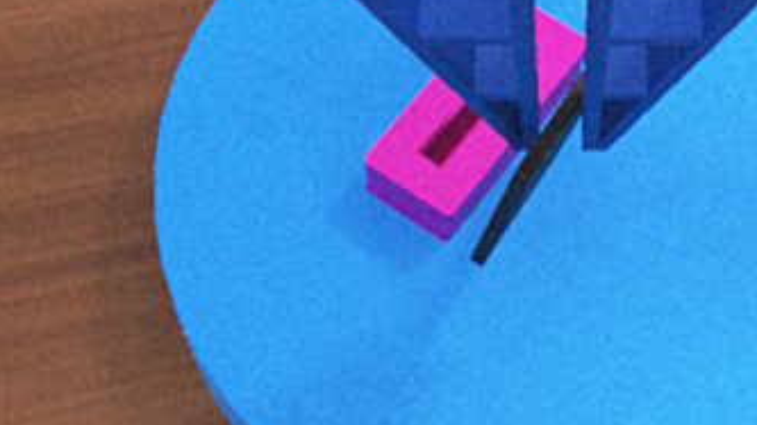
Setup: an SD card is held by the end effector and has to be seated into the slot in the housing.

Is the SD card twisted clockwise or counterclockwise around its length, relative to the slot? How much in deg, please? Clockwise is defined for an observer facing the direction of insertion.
3° counterclockwise

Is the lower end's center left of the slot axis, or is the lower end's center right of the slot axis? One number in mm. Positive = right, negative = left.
8.0

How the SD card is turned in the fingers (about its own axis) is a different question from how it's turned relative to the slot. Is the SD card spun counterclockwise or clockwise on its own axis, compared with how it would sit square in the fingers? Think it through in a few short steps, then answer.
Across its lower end, its midline runs from (513, 193) to (526, 201)
Square in the fingers, that would run from (512, 197) to (527, 198)
So it's rolled about 30° clockwise
=> clockwise

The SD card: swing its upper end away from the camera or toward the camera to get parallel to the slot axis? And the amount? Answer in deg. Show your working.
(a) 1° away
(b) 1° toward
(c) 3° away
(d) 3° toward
If it were straight, the SD card would be seen about 27° from end-on
It's seen about 24° from end-on
Its upper end leans 27 - 24 = 3° toward the camera, so its lower end points away from the camera
=> c

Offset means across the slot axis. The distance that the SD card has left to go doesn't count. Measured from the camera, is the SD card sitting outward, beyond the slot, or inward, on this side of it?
Inward

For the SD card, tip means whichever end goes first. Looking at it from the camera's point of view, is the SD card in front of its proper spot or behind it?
front
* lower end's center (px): (519, 197)
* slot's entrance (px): (481, 97)
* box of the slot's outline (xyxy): [422, 36, 536, 163]
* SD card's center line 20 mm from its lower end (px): (551, 140)
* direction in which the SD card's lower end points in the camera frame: [-0.24, 0.39, 0.89]
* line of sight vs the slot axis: 31°

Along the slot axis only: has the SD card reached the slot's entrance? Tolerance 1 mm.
yes
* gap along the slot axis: 0.5 mm
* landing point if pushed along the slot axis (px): (519, 199)
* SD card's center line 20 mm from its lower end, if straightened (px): (535, 127)
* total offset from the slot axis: 17.3 mm
